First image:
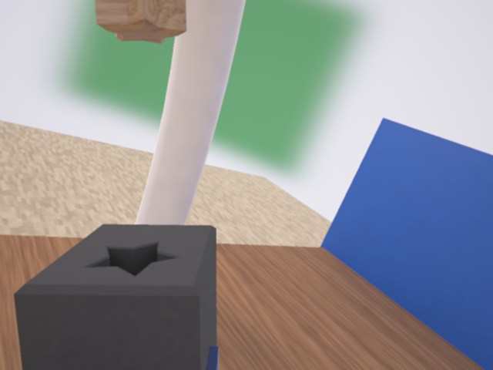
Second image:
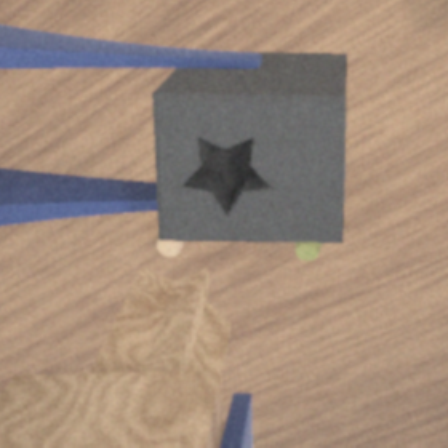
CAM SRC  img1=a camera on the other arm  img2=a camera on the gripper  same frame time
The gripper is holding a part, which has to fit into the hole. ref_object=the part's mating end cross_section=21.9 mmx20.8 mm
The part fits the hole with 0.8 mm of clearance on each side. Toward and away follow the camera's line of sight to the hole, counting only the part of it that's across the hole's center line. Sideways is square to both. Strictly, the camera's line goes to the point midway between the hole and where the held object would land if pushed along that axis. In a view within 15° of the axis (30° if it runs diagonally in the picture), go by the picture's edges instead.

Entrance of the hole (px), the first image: (134, 256)
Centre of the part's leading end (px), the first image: (142, 36)
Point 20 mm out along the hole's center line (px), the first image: (130, 189)
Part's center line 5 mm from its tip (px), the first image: (141, 15)
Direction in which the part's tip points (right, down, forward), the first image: [0.00, 0.99, 0.15]
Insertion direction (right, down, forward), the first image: [-0.01, 0.98, 0.19]
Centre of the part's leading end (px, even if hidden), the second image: (177, 306)
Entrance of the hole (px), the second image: (225, 173)
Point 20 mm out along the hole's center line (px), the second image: (212, 202)
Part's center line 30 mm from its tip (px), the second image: (144, 401)
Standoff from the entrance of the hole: 61 mm
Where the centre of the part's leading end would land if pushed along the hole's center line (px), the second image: (226, 190)
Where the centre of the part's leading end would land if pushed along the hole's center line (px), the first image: (150, 256)

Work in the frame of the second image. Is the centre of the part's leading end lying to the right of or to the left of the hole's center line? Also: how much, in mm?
Right, 2 mm

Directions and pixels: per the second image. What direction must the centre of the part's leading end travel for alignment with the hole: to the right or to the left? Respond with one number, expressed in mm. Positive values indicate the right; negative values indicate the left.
-2

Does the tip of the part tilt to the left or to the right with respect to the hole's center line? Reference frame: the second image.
Left

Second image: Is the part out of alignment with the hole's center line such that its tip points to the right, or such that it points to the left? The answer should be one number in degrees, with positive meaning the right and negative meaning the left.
-1.9

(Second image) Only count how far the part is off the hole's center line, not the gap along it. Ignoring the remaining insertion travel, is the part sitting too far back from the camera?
Yes.

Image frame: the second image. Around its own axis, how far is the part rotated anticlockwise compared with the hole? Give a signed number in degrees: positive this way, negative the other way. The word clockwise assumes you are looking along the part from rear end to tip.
0.0

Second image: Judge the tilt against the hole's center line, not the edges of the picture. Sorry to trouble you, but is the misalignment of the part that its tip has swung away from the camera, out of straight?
Yes

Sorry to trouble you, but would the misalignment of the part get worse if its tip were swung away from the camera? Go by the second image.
Yes

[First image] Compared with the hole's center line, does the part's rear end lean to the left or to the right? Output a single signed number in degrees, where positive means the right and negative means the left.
-0.3

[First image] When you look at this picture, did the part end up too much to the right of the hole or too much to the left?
right

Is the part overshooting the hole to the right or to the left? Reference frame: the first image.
right
